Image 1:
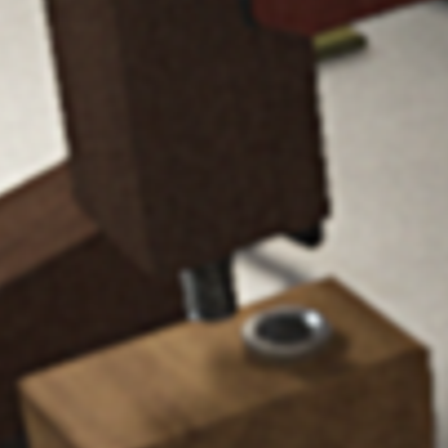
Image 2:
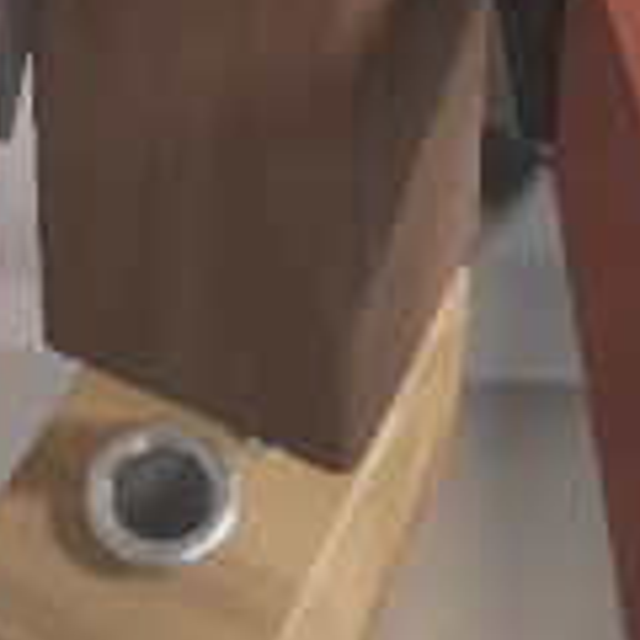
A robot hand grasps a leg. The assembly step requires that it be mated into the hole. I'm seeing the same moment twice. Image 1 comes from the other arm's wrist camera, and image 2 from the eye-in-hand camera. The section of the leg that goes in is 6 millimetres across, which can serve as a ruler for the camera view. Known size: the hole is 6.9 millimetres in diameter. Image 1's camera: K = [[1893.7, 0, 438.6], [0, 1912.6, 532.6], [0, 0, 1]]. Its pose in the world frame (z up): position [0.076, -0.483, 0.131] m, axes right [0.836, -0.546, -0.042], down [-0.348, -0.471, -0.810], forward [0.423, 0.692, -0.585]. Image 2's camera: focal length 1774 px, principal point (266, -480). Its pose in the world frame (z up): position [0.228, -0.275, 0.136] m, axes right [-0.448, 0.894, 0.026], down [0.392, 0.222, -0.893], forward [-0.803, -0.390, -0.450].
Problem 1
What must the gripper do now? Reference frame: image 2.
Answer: Tilt the leg's back end 2° closer to the camera, pivoting on its bottom. Move the leg 7.0 mm left and 3.5 mm closer to the camera. Then push it straight in.
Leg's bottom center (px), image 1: (215, 312)
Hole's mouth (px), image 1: (285, 327)
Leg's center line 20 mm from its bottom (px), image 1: (194, 150)
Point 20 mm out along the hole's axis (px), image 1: (268, 163)
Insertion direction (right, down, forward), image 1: [0.04, 0.81, 0.58]
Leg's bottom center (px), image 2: (266, 420)
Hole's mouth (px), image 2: (162, 487)
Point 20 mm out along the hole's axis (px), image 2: (161, 278)
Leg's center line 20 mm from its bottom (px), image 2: (266, 200)
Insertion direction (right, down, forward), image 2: [-0.03, 0.89, 0.45]
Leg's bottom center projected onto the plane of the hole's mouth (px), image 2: (266, 440)
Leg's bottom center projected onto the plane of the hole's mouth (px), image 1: (217, 328)

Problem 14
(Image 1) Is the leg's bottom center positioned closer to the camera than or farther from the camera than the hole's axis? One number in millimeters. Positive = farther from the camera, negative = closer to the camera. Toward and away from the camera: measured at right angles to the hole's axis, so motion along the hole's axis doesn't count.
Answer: 1.5
